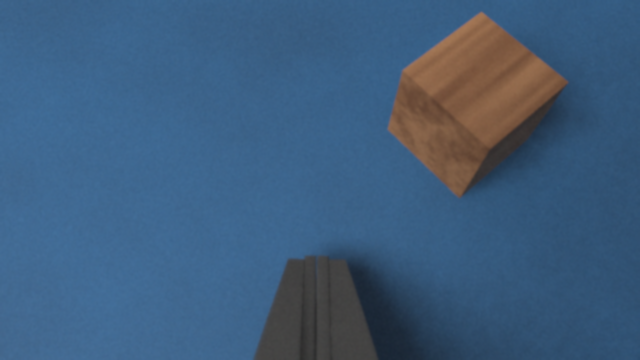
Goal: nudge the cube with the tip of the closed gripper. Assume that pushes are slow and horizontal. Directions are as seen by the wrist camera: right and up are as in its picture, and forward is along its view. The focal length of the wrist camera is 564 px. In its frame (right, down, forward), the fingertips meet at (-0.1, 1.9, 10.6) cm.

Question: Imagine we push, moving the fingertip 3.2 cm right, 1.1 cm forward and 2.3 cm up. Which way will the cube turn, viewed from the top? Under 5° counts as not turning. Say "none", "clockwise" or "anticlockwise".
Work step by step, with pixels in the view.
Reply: The push goes from (316, 281) to (469, 162).
In the view, it goes mostly right.
The center of mass is at (470, 107). Projected to the push's height, it's at (462, 122).
The push's line passes below the center of mass.
Pushing right, below the center of mass, turns it counterclockwise.
Answer: anticlockwise

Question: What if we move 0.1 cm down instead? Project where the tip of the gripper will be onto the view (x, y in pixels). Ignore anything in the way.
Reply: (316, 287)

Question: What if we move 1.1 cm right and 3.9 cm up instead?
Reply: (375, 74)

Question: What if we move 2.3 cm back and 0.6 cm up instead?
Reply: (315, 269)
